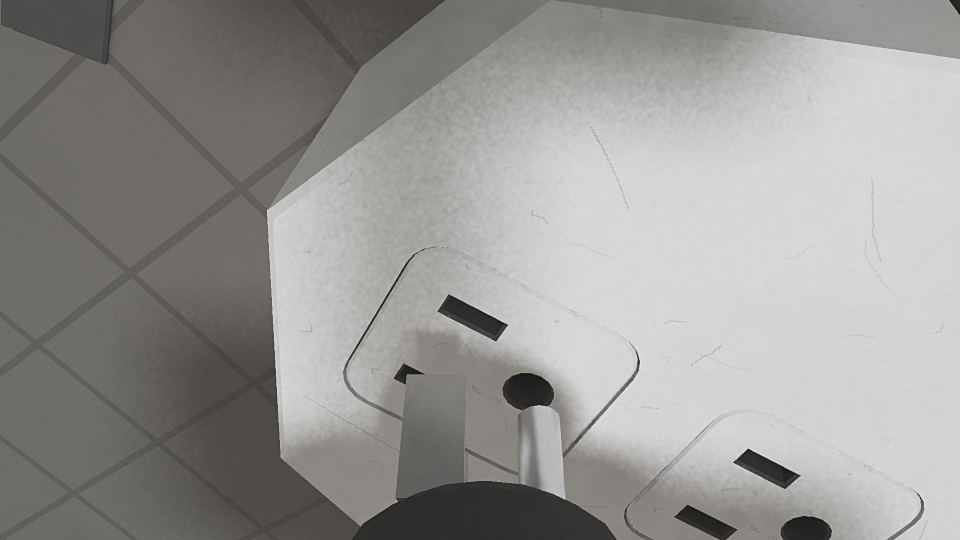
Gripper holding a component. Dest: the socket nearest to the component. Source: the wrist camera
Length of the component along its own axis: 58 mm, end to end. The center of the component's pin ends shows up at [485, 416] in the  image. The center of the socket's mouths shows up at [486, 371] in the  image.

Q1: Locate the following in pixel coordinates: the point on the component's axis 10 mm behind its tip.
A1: [484, 490]
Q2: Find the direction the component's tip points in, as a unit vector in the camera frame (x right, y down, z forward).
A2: [0.00, -0.64, 0.77]
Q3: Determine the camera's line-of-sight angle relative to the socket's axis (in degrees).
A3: 42
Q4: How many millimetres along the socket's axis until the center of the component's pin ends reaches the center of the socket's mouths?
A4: 10.0 mm
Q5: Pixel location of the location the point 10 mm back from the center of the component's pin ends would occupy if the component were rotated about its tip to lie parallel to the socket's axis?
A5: [470, 484]
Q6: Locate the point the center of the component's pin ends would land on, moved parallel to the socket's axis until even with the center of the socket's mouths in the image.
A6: [498, 358]
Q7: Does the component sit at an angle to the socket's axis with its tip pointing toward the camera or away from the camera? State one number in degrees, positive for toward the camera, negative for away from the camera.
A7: 3
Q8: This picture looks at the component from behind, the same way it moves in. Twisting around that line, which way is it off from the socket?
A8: Counterclockwise.
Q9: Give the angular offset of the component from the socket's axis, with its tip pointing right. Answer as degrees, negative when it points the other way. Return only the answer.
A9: -9
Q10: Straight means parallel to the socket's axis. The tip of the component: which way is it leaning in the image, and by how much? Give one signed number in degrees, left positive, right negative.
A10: 9°
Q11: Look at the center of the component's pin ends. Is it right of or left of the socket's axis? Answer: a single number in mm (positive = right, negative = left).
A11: 1.1
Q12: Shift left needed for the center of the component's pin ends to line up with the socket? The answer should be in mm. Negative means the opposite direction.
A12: 1.1
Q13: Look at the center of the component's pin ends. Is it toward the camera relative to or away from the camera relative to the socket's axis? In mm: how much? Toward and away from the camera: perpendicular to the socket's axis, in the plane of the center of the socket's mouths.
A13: 2.4 mm toward
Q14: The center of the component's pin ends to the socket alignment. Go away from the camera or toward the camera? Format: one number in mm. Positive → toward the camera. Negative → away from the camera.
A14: -2.4
